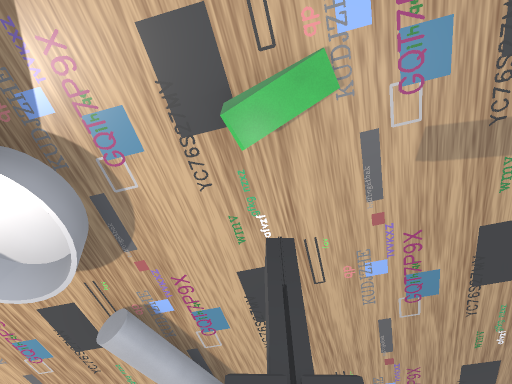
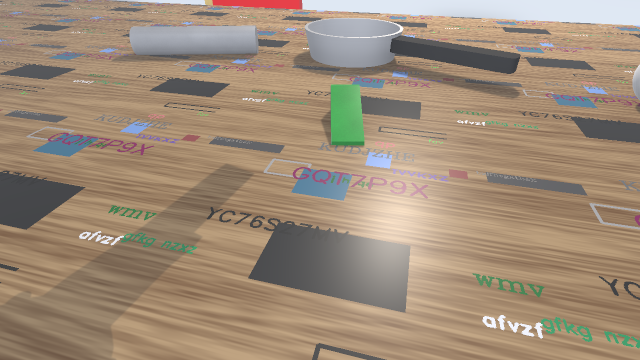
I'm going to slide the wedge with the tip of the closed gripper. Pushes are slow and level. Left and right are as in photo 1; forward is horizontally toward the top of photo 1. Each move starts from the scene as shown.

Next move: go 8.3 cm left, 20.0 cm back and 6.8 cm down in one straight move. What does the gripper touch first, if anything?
The solid steel rod

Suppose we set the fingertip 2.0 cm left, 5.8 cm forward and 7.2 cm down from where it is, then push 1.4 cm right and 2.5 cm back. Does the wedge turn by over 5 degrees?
Yes.

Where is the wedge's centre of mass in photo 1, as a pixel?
(268, 105)

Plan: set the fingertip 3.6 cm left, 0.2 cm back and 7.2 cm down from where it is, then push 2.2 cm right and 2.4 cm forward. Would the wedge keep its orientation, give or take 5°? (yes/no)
yes

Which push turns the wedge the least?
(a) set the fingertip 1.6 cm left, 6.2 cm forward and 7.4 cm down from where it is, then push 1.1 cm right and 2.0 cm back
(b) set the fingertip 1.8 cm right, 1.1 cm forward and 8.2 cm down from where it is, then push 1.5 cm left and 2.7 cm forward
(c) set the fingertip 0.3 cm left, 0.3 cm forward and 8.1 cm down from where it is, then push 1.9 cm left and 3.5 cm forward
(a)

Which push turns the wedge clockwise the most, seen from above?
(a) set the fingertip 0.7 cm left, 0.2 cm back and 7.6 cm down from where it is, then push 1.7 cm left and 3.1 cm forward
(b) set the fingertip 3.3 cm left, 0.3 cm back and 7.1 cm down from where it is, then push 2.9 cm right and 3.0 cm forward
(a)

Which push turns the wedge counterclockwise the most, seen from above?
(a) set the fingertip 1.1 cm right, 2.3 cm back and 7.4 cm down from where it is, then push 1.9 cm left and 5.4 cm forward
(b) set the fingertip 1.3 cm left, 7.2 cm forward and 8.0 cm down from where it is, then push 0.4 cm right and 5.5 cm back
(b)
